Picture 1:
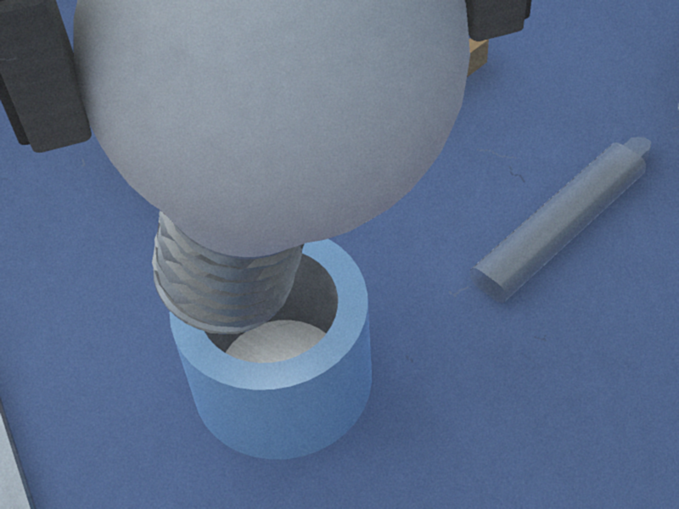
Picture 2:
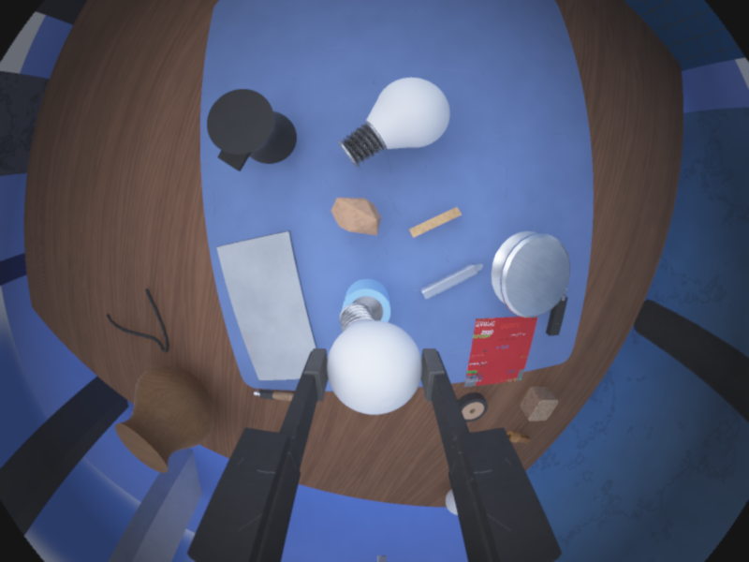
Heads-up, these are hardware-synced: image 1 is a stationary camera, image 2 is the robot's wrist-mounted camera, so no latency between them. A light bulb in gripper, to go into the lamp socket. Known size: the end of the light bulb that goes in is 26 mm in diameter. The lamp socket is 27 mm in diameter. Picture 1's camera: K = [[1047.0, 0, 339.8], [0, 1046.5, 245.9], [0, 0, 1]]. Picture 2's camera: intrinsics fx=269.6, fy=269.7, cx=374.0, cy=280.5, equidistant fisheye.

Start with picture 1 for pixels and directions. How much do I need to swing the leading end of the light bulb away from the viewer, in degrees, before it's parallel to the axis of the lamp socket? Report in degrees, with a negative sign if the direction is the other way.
-6
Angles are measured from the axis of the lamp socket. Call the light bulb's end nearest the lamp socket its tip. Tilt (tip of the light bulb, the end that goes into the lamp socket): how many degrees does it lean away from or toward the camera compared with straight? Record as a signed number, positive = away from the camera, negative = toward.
6°
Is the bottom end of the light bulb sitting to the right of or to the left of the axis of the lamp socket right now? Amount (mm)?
7.6 mm left
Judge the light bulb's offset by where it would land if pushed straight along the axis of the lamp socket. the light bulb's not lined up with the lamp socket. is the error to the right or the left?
to the left
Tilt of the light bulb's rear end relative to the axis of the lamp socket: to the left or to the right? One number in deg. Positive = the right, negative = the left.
14
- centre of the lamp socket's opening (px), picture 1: (268, 303)
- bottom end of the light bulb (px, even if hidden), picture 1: (221, 277)
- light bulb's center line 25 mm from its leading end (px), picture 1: (240, 195)
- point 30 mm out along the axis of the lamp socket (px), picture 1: (249, 202)
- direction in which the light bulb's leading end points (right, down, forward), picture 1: [-0.22, 0.56, 0.80]
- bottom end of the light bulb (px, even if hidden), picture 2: (355, 316)
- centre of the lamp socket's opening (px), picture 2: (366, 312)
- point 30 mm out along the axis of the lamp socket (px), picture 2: (365, 329)
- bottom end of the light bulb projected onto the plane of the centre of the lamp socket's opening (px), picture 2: (356, 311)
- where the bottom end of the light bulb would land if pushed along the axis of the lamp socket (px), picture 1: (229, 310)
